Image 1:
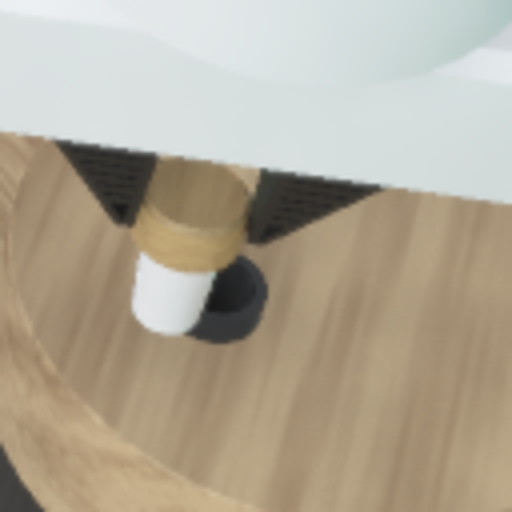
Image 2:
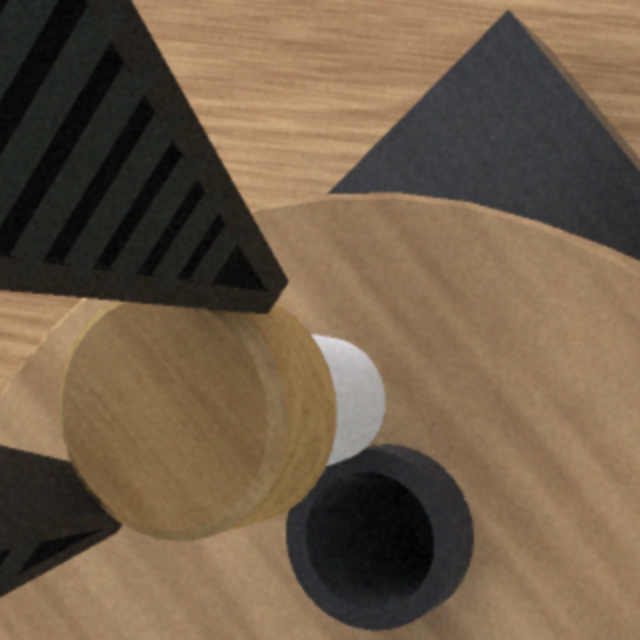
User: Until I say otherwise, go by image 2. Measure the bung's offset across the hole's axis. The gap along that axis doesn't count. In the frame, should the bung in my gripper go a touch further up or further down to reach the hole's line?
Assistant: down
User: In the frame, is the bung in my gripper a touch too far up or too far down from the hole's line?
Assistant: up
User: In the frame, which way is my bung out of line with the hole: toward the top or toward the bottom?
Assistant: top
